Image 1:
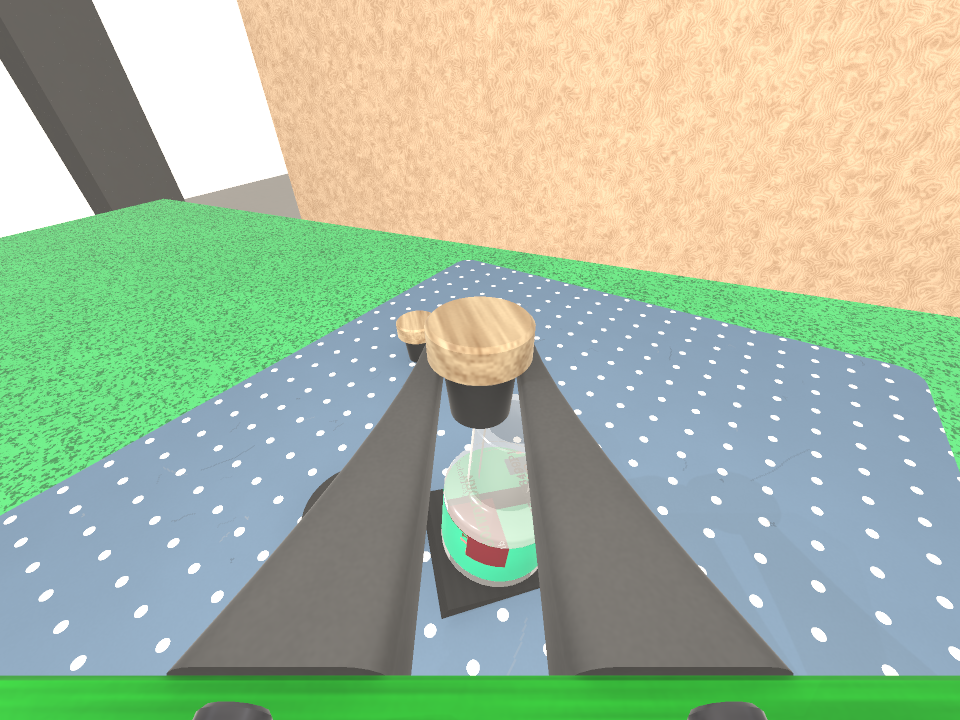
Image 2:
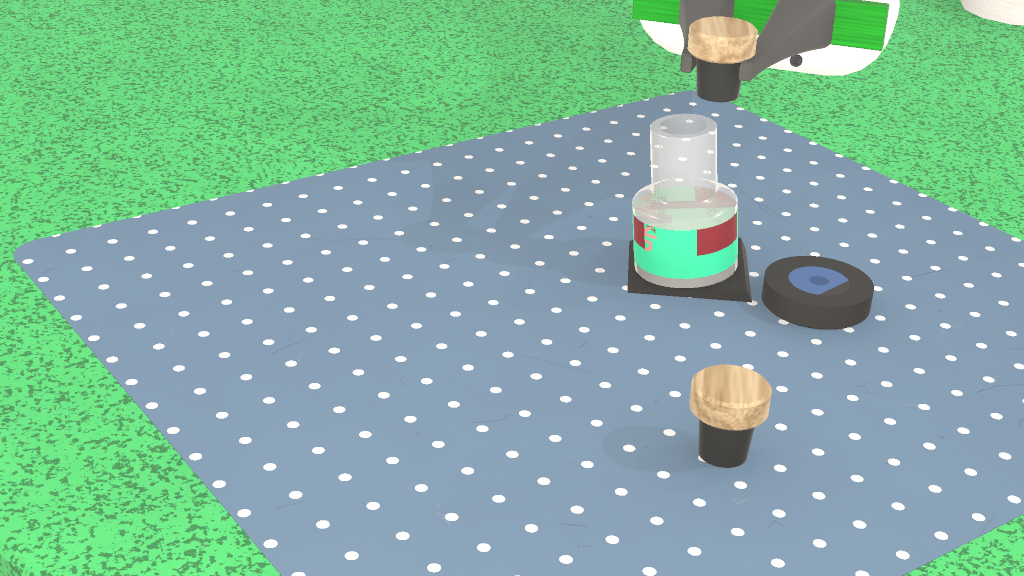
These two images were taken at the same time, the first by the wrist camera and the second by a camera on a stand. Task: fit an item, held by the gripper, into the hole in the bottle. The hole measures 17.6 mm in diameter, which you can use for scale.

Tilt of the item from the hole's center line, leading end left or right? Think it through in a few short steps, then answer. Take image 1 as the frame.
Leading end at (480,407)
20 mm back along its center line: (479,340)
If it were straight, that would be at (488,340)
The difference has a component of 8.0 px left
At about 4.46 px/mm, that's 8.0 / 4.46 = 1.8 mm
Its tail end leans asin(1.8 / 20) = 5° that way, so its leading end points right
=> right

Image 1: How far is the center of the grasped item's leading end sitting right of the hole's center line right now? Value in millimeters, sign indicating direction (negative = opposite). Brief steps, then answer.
Leading end at (480,407), hole at (516,420)
Gap along the axis ≈ 10.2 mm
Pushed straight in, it lands at (476,435)
Its miss has a component of 36.4 px left
Scale that way ≈ 3.61 px/mm
Offset = 36.4 / 3.61 = 10.1 mm
=> -10.1

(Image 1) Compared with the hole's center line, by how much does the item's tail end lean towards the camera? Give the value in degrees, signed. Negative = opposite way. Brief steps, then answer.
Leading end at (480,407)
20 mm back along its center line: (479,340)
If it were straight, that would be at (488,340)
The difference has a component of 0.9 px towards the camera
At about 2.39 px/mm, that's 0.9 / 2.39 = 0.4 mm
Its tail end leans asin(0.4 / 20) = 1° that way, so its leading end points away from the camera
=> +1

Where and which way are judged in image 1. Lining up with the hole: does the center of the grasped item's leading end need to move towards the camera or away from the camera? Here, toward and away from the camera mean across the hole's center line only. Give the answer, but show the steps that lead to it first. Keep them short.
Image 1: leading end at (480,407), hole at (516,420)
Image 2: leading end at (717,94), hole at (683,125)
Let g be the gap along the axis, d the offset away from image 1's camera, and s the offset to the right in image 1
s ≈ -10.1 mm
In image 1 it looks 1.3 mm out along the axis: 0.73 g + 0.68 d + 0.04 s = 1.3
In image 2 it looks 10.8 mm out along the axis: 0.93 g - 0.34 d + 0.15 s = 10.8
Solving: g = 10.2 mm, d = -8.4 mm
=> away
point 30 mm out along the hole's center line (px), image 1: (533,329)
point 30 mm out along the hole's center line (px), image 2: (681,46)
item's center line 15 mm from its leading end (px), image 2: (721,55)
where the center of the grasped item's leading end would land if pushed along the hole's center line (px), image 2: (717,120)

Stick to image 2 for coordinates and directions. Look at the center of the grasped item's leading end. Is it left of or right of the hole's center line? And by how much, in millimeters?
12.5 mm right

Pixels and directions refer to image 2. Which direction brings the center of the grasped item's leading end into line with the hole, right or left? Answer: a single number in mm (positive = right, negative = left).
-12.5
